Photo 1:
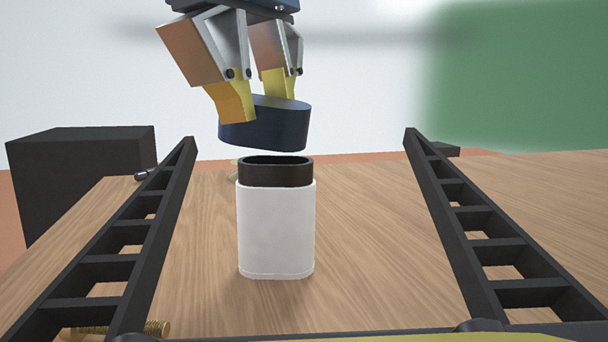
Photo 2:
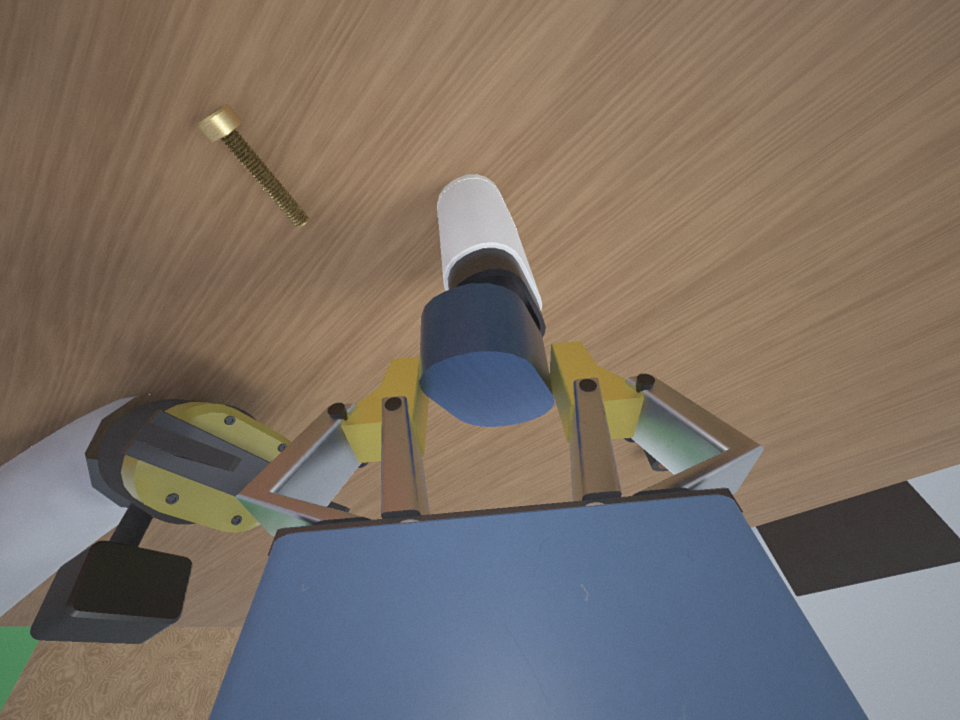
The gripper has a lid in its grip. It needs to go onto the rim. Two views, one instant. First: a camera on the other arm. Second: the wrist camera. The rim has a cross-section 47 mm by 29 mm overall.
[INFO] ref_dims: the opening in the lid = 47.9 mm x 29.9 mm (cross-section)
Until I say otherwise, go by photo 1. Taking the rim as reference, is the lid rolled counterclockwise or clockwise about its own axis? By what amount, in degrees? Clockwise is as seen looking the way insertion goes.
1 degree clockwise

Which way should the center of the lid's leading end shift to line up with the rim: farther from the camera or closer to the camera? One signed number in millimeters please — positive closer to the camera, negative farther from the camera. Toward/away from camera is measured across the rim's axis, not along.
-3.4

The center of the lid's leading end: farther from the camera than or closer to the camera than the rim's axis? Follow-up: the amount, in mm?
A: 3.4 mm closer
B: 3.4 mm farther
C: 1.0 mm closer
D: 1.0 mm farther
A

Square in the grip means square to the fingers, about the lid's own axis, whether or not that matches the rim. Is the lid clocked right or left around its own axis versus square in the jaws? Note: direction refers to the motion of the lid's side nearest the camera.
Right

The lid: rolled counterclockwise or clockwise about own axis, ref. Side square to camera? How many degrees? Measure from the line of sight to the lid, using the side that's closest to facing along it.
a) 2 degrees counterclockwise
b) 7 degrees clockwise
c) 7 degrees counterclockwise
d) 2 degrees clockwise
b

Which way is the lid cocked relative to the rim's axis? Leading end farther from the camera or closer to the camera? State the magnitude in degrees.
8 degrees farther

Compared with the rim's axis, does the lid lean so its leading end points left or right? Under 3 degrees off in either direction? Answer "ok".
Left

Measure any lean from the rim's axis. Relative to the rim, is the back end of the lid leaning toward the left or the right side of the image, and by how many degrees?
Toward the right side, 6 degrees

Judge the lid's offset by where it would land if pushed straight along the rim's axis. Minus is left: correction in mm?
7.9 mm
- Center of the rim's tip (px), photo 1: (275, 159)
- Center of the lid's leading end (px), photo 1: (262, 140)
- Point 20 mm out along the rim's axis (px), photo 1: (275, 127)
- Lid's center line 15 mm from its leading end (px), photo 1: (265, 116)
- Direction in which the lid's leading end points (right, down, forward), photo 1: [-0.14, 0.92, 0.36]
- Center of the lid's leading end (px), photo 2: (486, 334)
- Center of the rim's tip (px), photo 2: (500, 318)
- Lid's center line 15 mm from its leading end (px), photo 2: (489, 370)
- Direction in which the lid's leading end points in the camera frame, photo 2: [-0.06, -0.84, 0.54]
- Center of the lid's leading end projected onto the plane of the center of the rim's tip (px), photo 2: (481, 310)
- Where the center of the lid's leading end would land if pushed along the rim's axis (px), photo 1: (263, 161)

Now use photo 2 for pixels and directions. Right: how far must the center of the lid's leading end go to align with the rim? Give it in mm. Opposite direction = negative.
6.2
